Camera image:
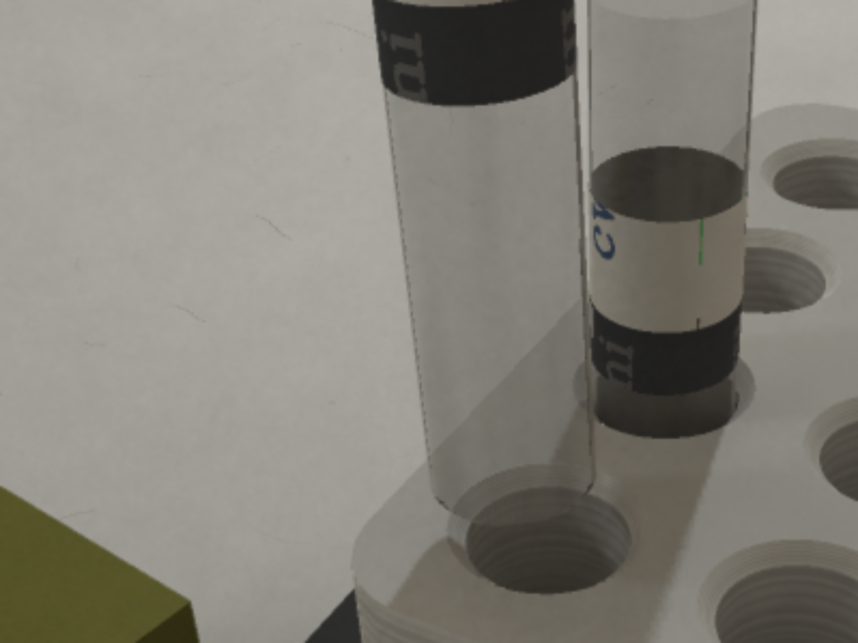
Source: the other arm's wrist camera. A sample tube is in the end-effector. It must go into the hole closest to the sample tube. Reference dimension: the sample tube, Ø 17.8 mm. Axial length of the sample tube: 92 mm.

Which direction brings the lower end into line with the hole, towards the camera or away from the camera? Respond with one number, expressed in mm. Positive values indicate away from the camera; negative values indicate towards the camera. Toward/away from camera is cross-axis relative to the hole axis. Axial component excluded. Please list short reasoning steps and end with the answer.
Lower end at [513, 482], hole at [547, 525]
Gap along the axis ≈ 7.7 mm
Pushed straight in, it lands at [516, 536]
Its miss has a component of 9.8 px towards the camera
Scale that way ≈ 5.88 px/mm
Offset = 9.8 / 5.88 = 1.7 mm
Final answer: +1.7
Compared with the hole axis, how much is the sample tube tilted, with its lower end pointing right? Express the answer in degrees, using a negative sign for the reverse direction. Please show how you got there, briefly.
Lower end at [513, 482]
30 mm back along its center line: [492, 228]
If it were straight, that would be at [501, 237]
The difference has a component of 8.8 px left
At about 10.41 px/mm, that's 8.8 / 10.41 = 0.8 mm
Its back end leans asin(0.8 / 30) = 2° that way, so its lower end points right
Final answer: +2
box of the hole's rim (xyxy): [465, 473, 631, 581]
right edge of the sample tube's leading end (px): [588, 477]
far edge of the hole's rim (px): [544, 473]
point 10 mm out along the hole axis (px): [545, 453]
